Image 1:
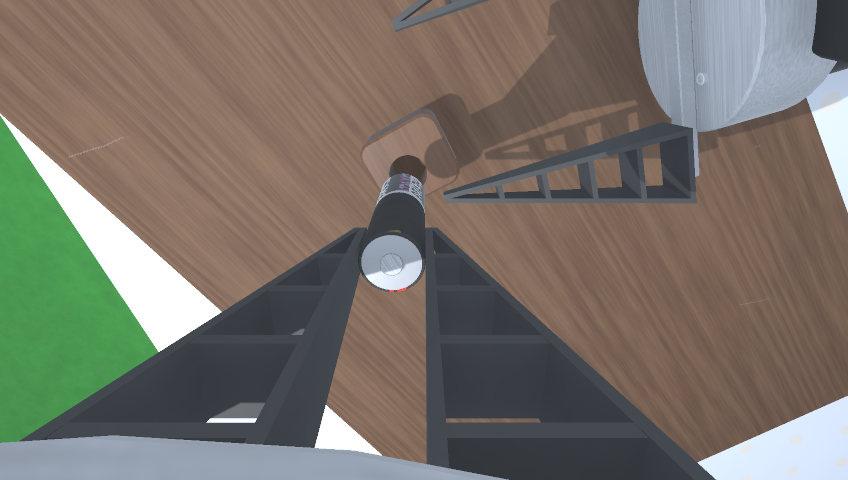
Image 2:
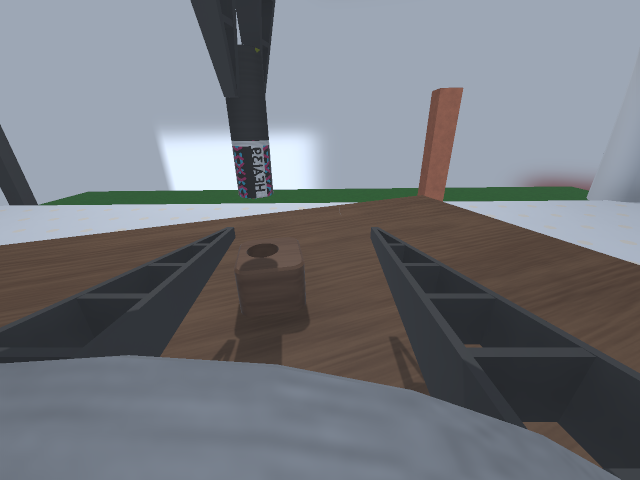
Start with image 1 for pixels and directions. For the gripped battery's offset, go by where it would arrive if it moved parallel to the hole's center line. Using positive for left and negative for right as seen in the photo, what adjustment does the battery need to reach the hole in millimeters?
-1.0 mm
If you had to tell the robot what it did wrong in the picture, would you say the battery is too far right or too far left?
I'd say it's too far left.
